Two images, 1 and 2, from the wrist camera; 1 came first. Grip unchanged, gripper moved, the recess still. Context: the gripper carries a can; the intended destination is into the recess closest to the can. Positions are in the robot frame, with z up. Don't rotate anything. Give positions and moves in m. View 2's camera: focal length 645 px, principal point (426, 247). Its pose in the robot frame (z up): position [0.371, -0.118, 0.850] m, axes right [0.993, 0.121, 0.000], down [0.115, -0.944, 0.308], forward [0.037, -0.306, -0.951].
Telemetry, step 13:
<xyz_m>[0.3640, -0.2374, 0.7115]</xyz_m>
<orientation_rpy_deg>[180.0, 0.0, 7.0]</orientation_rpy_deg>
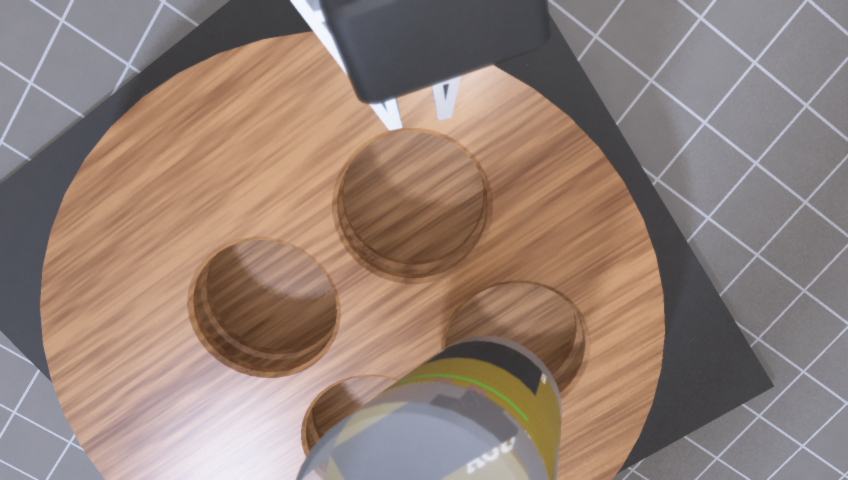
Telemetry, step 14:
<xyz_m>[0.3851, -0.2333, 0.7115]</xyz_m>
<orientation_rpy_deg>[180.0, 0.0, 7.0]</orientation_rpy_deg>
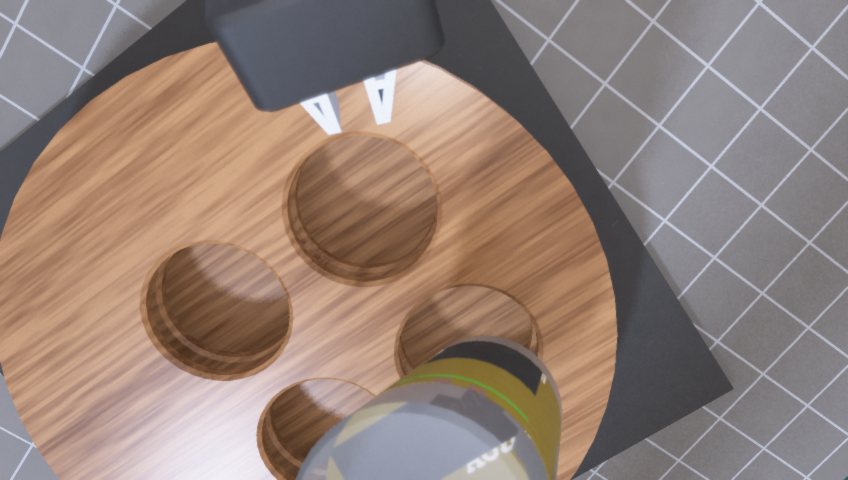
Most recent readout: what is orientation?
[180.0, 0.0, 7.0]
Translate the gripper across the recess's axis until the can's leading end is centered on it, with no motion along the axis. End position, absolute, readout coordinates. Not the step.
[0.3775, -0.2235, 0.7115]
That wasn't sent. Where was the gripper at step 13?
[0.3640, -0.2374, 0.7115]
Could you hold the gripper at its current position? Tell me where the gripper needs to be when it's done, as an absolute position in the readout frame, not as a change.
[0.3851, -0.2333, 0.7115]
